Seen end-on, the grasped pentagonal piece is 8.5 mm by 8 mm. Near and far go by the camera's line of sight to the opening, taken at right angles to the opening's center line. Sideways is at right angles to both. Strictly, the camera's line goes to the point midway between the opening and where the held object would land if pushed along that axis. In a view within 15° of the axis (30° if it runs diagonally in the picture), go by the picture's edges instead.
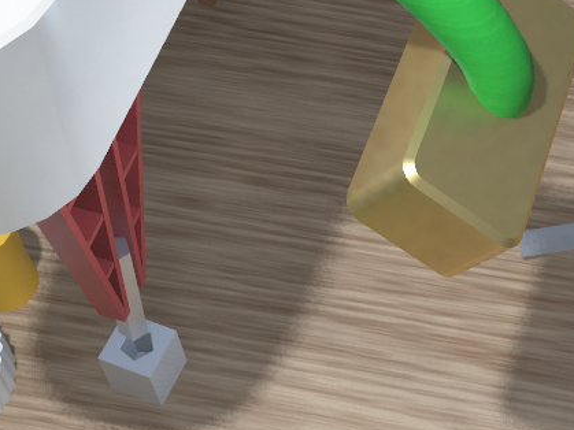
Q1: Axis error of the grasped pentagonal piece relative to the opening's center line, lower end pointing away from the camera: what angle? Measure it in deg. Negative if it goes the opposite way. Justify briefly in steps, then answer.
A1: Lower end at (134, 328)
10 mm back along its center line: (129, 311)
If it were straight, that would be at (127, 312)
The difference has a component of 0.1 px away from the camera
At about 2.99 px/mm, that's 0.1 / 2.99 = 0.0 mm
Its top leans asin(0.0 / 10) = 0° that way
Final answer: 0
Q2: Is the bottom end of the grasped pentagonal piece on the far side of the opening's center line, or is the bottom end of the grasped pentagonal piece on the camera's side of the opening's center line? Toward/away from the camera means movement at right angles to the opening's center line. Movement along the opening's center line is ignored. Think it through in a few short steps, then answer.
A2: Lower end at (134, 328), opening at (137, 344)
Gap along the axis ≈ 7.2 mm
Pushed straight in, it lands at (138, 339)
Its miss has a component of 4.0 px away from the camera
Scale that way ≈ 2.94 px/mm
Offset = 4.0 / 2.94 = 1.4 mm
Final answer: Far side
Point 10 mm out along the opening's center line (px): (130, 328)
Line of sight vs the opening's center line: 29°
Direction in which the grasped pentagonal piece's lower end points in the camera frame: [-0.07, 0.57, 0.82]
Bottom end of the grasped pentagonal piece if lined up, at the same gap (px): (132, 333)
